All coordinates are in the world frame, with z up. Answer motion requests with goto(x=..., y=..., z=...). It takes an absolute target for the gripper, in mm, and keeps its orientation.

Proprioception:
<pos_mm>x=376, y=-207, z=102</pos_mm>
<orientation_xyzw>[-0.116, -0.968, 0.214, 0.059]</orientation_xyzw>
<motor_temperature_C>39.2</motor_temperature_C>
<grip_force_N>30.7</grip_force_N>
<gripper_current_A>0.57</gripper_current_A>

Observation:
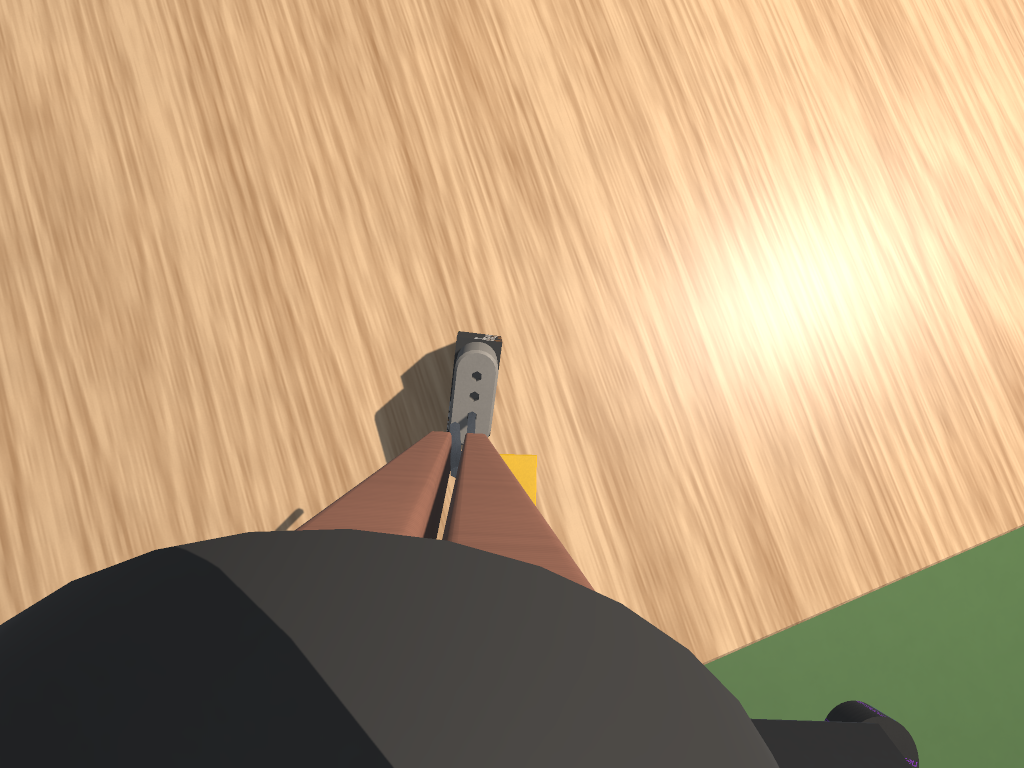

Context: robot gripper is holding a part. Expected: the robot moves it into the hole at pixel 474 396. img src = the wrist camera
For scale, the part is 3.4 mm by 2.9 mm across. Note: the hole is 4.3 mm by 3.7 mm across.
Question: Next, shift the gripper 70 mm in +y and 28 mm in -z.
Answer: goto(x=376, y=-137, z=74)
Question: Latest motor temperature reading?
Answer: 39.2 C
